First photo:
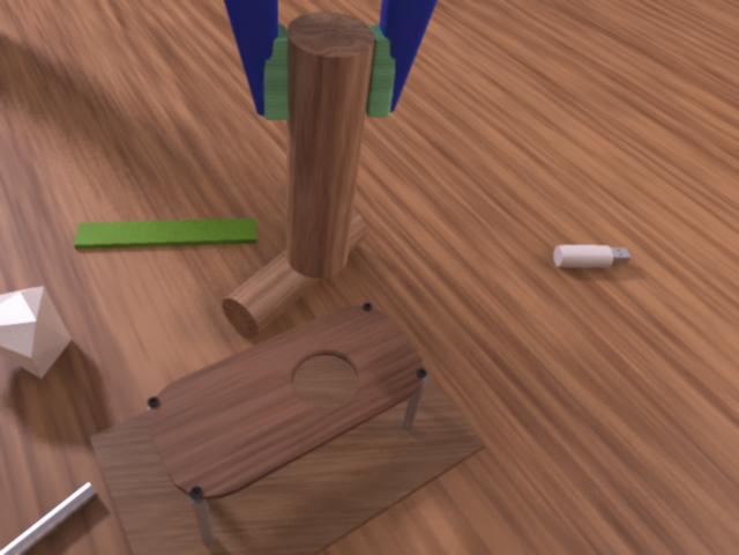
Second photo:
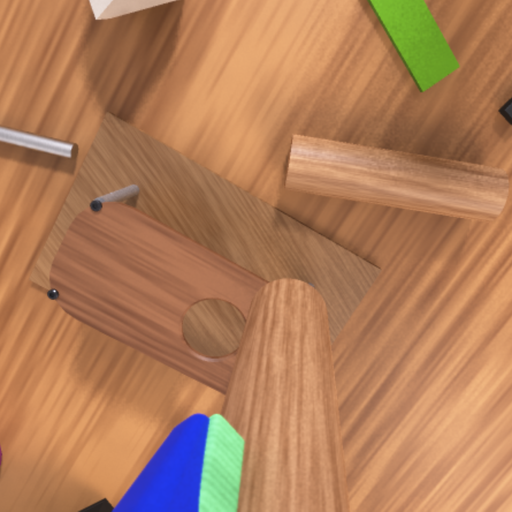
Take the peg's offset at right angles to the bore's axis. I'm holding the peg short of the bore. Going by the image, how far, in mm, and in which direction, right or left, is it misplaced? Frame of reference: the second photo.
24.5 mm, right
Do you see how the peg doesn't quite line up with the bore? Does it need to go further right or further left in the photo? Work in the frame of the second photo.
It needs to go further left.
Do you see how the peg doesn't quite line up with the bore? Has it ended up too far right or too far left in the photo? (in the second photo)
It's ended up too far right.
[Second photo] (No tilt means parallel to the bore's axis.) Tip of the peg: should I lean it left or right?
Left.
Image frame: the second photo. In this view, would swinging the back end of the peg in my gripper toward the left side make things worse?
Yes
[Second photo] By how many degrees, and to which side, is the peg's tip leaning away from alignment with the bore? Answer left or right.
3 degrees, right
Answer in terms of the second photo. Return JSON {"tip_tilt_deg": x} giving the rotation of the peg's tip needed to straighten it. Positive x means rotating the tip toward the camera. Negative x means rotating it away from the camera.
{"tip_tilt_deg": -3}
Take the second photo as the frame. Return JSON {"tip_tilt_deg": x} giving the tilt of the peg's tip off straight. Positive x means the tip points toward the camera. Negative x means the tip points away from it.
{"tip_tilt_deg": 3}
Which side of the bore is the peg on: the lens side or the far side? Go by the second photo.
the lens side
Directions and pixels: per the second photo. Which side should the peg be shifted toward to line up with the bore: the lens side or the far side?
the far side
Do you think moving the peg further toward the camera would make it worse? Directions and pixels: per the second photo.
Yes
